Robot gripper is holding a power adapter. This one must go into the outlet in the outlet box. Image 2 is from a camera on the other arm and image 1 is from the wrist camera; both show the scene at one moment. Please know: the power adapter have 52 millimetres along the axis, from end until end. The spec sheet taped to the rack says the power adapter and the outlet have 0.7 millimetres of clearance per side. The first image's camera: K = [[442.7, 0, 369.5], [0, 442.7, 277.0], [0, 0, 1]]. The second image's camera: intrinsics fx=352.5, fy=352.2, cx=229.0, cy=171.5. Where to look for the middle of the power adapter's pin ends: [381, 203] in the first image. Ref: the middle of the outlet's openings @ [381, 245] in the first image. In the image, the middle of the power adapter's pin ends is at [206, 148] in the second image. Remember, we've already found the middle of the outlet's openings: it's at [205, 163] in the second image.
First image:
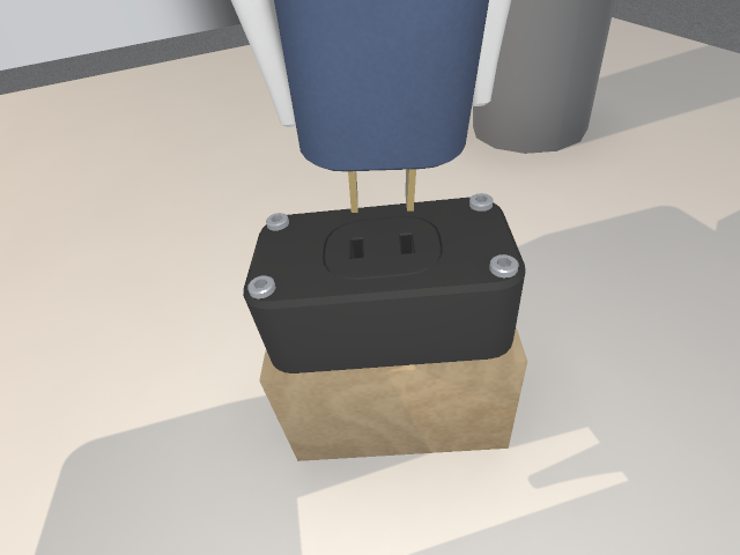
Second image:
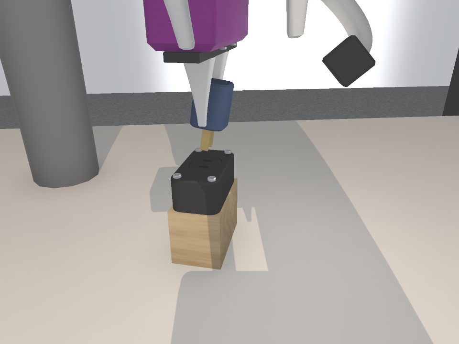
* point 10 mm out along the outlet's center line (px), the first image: [378, 212]
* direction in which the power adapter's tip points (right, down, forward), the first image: [0.03, 0.63, 0.78]
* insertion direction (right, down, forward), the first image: [0.11, 0.73, 0.67]
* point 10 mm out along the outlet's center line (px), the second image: [205, 151]
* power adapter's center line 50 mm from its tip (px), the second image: [214, 84]
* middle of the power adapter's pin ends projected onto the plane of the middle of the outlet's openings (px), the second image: [206, 163]
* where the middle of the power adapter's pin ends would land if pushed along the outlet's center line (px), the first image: [386, 246]
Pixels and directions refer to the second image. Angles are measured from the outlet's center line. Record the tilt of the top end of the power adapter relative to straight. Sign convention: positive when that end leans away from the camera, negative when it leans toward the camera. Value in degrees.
2°
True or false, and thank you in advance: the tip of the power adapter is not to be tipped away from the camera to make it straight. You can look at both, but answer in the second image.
False
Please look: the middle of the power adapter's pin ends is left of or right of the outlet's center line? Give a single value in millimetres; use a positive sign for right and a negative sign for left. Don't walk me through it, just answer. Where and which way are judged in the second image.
0.8
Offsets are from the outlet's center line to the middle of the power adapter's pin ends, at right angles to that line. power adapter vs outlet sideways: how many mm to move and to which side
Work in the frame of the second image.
0.8 mm, left
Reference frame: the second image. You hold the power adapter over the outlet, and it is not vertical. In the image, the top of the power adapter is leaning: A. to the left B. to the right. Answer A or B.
B
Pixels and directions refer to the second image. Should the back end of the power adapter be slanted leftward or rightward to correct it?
It should be slanted leftward.
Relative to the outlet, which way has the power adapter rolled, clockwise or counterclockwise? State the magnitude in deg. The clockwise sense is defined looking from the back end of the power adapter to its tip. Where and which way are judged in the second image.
0°
